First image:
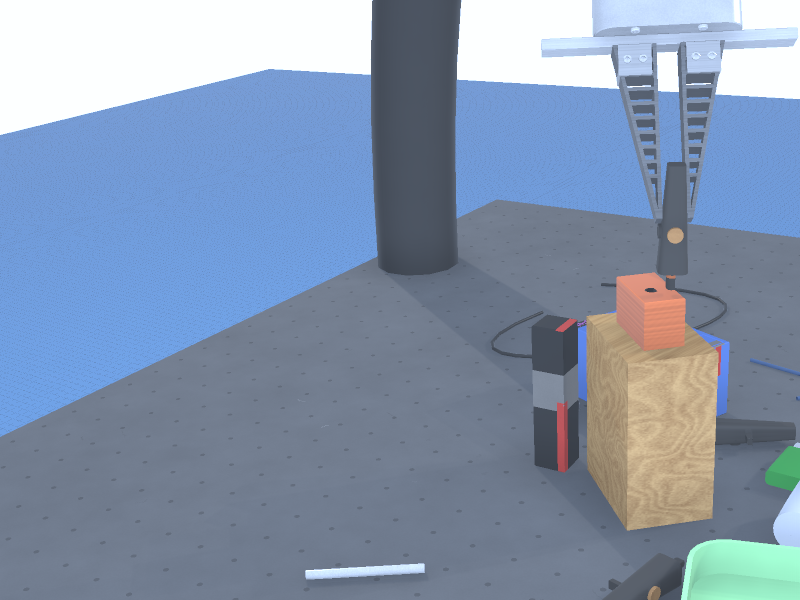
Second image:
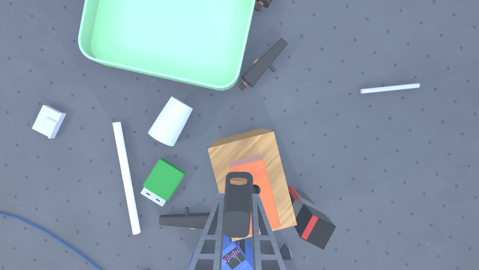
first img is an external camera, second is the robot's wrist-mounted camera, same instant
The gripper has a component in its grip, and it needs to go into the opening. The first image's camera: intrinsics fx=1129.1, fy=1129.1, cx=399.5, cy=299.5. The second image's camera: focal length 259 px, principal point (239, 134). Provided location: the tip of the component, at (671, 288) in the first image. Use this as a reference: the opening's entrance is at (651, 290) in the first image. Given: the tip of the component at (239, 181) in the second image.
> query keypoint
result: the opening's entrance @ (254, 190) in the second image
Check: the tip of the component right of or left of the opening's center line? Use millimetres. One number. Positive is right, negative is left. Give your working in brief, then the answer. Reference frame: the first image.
Tip at (671, 288), opening at (651, 290)
Gap along the axis ≈ 2.7 mm
Pushed straight in, it lands at (670, 293)
Its miss has a component of 19.4 px right
Scale that way ≈ 1.96 px/mm
Offset = 19.4 / 1.96 = 9.9 mm
So: 9.9

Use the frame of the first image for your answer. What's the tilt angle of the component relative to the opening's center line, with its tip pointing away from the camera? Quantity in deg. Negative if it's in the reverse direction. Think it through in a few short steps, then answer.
Tip at (671, 288)
50 mm back along its center line: (675, 196)
If it were straight, that would be at (673, 195)
The difference has a component of 0.3 px towards the camera
At about 0.54 px/mm, that's 0.3 / 0.54 = 0.6 mm
Its tail end leans asin(0.6 / 50) = 1° that way, so its tip points away from the camera
So: 1

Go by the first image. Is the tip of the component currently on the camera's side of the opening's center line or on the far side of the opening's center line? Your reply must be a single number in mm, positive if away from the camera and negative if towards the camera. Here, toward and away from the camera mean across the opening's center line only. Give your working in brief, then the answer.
The first image: tip at (671, 288), opening at (651, 290)
The second image: tip at (239, 181), opening at (254, 190)
Let g be the gap along the axis, d the offset away from the first image's camera, and s the offset to the right in the first image
s ≈ 9.9 mm
In the first image it looks 0.9 mm out along the axis: 0.94 g + 0.35 d = 0.9
In the second image it looks -6.8 mm out along the axis: 0.26 g + 0.9 d - 0.34 s = -6.8
Solving: g = 2.7 mm, d = -4.6 mm
So: -4.6

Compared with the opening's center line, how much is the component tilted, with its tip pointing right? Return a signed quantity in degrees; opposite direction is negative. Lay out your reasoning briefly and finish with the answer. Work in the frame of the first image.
Tip at (671, 288)
50 mm back along its center line: (675, 196)
If it were straight, that would be at (673, 195)
The difference has a component of 2.2 px right
At about 2.04 px/mm, that's 2.2 / 2.04 = 1.1 mm
Its tail end leans asin(1.1 / 50) = 1° that way, so its tip points left
So: -1

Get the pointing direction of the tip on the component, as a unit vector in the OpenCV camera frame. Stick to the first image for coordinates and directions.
[0.04, 0.93, 0.36]

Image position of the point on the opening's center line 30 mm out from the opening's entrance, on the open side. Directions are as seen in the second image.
(258, 206)

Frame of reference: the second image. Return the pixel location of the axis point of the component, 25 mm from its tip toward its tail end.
(238, 192)

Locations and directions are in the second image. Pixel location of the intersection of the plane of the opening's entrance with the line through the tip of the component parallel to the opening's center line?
(239, 180)

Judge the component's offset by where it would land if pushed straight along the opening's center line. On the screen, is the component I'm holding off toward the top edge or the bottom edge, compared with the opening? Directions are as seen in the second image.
top

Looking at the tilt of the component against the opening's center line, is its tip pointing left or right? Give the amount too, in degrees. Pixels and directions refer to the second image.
1 degree right
